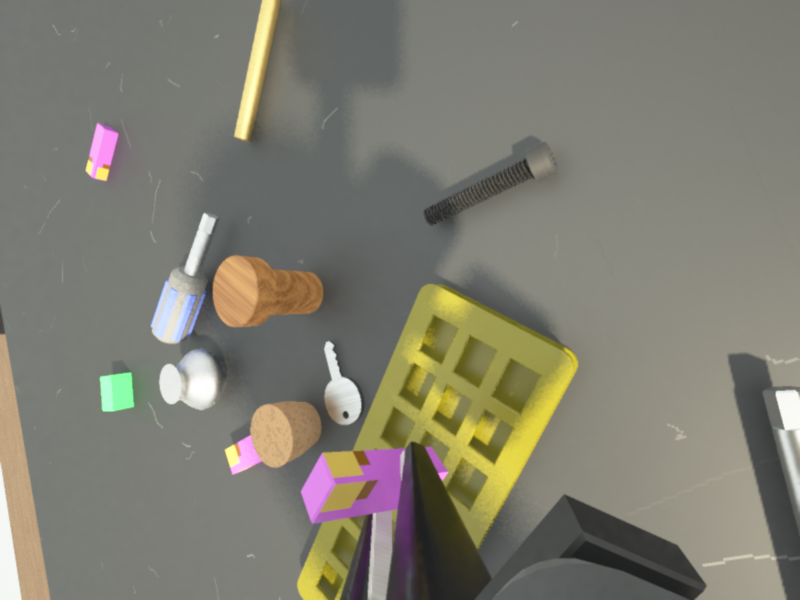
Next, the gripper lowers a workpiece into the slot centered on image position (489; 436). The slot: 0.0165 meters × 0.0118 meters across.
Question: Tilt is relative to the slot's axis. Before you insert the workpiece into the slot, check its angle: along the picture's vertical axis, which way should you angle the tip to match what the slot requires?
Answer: Up

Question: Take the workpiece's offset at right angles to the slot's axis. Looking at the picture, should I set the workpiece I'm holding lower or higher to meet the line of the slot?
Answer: higher

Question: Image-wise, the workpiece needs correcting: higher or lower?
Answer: Higher

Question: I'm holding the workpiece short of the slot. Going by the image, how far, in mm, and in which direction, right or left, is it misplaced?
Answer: 8 mm, left

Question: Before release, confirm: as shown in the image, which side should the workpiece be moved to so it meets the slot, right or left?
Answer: Right

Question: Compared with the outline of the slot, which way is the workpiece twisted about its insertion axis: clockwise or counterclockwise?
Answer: It's twisted clockwise.

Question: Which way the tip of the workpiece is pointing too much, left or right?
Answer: It points too much to the right.

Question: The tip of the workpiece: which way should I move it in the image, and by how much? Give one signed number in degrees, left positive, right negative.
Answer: 18°
